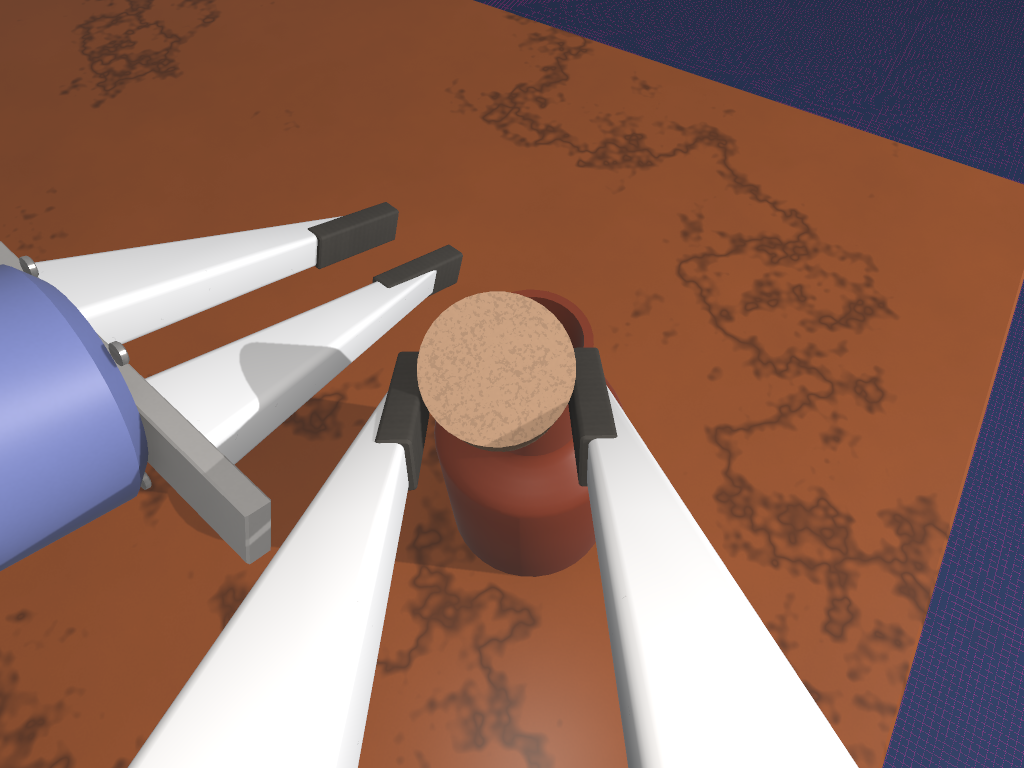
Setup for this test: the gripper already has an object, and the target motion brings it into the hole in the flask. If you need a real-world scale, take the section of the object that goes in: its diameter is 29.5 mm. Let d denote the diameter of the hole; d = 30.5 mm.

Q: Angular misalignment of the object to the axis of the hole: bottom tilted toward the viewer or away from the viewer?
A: away

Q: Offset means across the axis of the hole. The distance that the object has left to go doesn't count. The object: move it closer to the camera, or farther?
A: Farther

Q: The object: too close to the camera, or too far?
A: Too close

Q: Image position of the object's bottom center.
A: (501, 400)

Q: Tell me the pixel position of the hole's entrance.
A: (530, 339)

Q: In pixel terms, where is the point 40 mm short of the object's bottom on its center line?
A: (496, 368)

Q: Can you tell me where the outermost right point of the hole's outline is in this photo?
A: (584, 338)

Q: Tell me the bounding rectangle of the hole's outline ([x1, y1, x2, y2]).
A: [478, 297, 583, 384]

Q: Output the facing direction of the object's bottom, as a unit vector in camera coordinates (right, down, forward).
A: [0.01, 0.18, 0.98]

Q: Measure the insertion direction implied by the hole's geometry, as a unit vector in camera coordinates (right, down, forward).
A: [0.02, 0.50, 0.86]

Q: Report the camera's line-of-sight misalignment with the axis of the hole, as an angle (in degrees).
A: 34°

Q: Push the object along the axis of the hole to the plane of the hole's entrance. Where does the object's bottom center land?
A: (503, 421)

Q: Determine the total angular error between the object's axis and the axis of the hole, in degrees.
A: 20°
